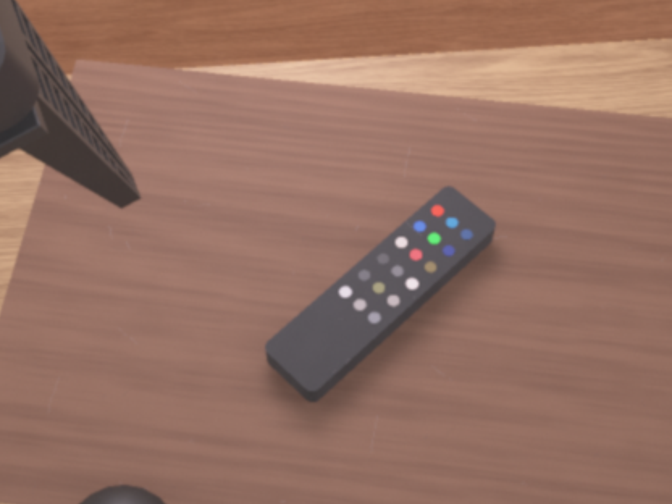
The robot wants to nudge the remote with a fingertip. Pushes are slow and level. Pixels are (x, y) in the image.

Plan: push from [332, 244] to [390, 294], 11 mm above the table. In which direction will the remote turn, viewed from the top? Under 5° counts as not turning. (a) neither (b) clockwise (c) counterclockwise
a
